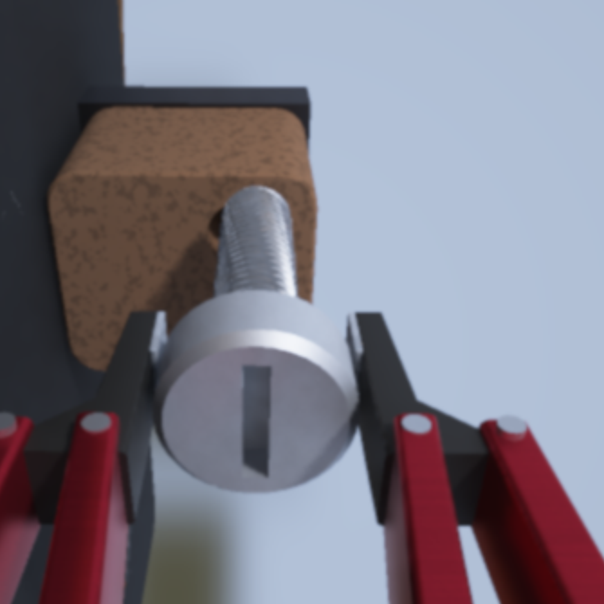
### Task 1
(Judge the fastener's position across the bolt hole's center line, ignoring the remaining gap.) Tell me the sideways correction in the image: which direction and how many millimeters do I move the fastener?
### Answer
Left, 4.3 mm
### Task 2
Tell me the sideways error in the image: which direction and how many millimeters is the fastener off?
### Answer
Right, 4.3 mm
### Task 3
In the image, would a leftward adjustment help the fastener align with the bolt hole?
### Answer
Yes
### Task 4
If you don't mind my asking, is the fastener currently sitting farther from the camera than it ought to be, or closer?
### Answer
closer
